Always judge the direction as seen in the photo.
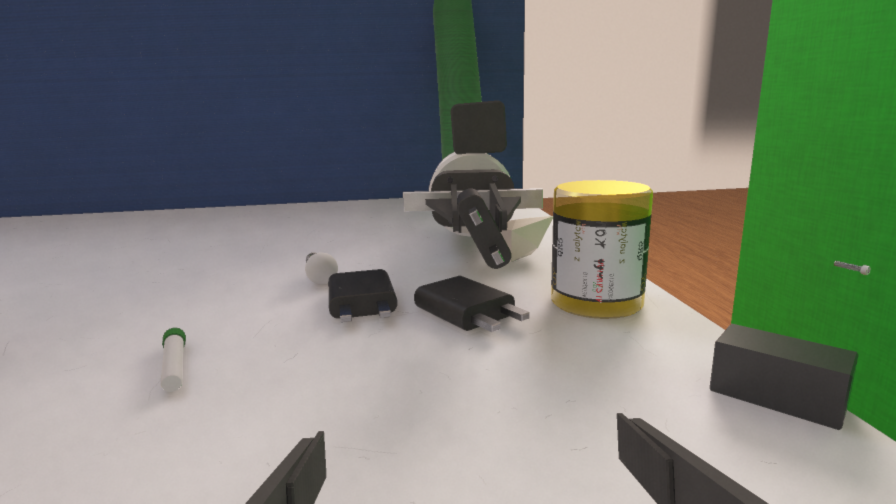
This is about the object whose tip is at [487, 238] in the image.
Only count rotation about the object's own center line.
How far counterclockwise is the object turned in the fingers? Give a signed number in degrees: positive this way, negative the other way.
+27
